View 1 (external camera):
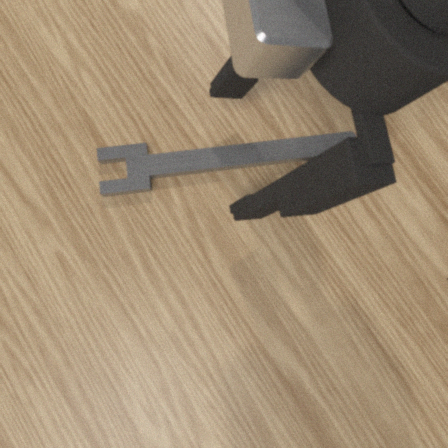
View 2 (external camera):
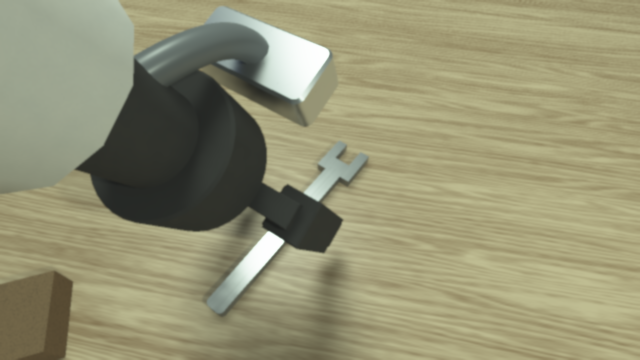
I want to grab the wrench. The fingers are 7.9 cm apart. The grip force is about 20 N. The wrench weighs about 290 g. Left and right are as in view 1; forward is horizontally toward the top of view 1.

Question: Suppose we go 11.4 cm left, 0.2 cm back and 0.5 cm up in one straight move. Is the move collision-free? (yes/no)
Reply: yes
